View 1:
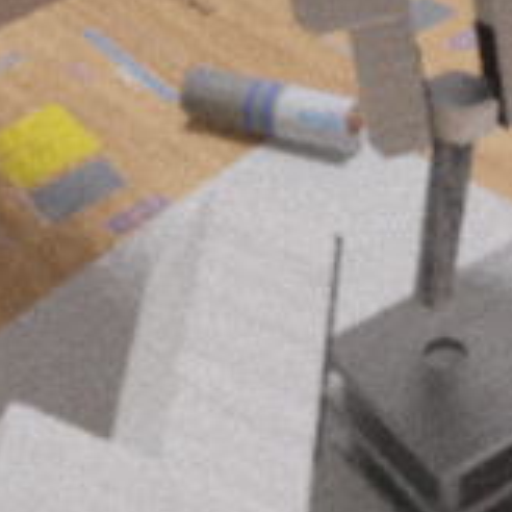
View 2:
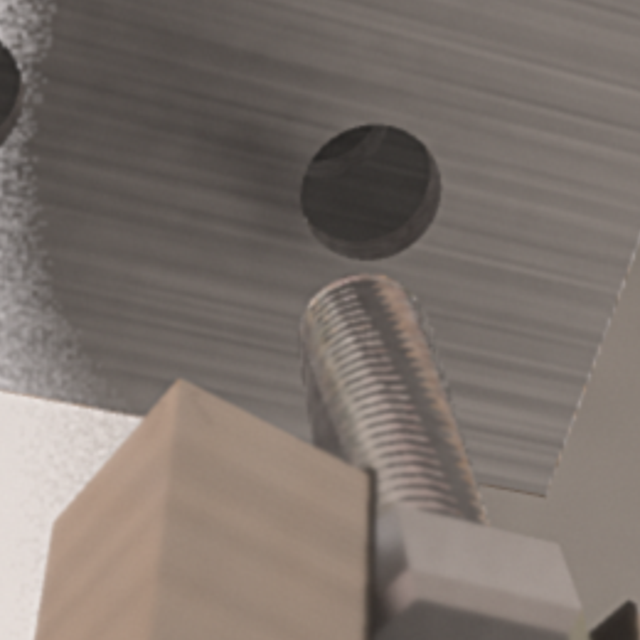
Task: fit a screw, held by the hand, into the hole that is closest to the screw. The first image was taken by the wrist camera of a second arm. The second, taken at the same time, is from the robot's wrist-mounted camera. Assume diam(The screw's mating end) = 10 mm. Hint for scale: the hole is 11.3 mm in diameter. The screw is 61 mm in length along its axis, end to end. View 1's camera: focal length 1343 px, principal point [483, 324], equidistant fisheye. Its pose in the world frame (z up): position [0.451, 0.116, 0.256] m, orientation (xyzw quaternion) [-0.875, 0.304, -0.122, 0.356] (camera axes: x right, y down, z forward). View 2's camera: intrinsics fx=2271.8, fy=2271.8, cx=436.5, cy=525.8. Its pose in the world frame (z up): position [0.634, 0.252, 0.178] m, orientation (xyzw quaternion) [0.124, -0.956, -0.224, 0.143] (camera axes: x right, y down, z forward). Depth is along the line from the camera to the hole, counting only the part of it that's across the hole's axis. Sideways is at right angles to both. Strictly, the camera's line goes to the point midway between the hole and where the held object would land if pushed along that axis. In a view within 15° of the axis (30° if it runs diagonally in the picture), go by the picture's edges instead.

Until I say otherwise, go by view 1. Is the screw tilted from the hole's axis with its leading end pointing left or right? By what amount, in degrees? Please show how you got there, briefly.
Leading end at [431, 297]
50 mm back along its center line: [455, 130]
If it were straight, that would be at [425, 136]
The difference has a component of 30.0 px right
At about 4.52 px/mm, that's 30.0 / 4.52 = 6.6 mm
Its back end leans asin(6.6 / 50) = 8° that way, so its leading end points left
=> Left, 8 deg

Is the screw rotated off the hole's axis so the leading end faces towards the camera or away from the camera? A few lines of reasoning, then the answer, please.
Leading end at [431, 297]
50 mm back along its center line: [455, 130]
If it were straight, that would be at [425, 136]
The difference has a component of 6.6 px away from the camera
At about 2.75 px/mm, that's 6.6 / 2.75 = 2.4 mm
Its back end leans asin(2.4 / 50) = 3° that way, so its leading end points towards the camera
=> Towards

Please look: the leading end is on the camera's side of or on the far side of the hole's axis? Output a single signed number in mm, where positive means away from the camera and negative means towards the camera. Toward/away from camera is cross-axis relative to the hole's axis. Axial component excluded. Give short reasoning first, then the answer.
View 1: leading end at [431, 297], hole at [445, 353]
View 2: leading end at [363, 333], hole at [371, 193]
Let g be the gap along the axis, d the offset away from view 1's camera, and s the offset to the right in view 1
s ≈ -2.8 mm
In view 1 it looks 13.8 mm out along the axis: 0.68 g + 0.73 d = 13.8
In view 2 it looks -5.7 mm across the axis (right is positive): -0.99 d - 0.16 s = -5.7
Solving: g = 13.6 mm, d = 6.2 mm
=> +6.2

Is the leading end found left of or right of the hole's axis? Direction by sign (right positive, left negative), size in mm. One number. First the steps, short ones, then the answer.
Leading end at [431, 297], hole at [445, 353]
Gap along the axis ≈ 13.5 mm
Pushed straight in, it lands at [433, 336]
Its miss has a component of 11.0 px left
Scale that way ≈ 3.98 px/mm
Offset = 11.0 / 3.98 = 2.8 mm
=> -2.8
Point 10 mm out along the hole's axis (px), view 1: [444, 325]
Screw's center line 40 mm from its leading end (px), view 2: [412, 556]
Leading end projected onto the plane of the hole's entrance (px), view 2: [331, 267]

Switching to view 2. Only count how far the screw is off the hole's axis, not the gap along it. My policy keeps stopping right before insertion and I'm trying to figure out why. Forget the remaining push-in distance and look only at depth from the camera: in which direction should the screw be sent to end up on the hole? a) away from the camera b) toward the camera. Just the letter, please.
b

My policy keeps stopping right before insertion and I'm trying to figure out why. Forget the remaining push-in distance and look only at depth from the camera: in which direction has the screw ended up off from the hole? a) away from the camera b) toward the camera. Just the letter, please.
a

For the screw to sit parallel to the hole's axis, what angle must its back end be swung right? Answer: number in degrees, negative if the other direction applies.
+4
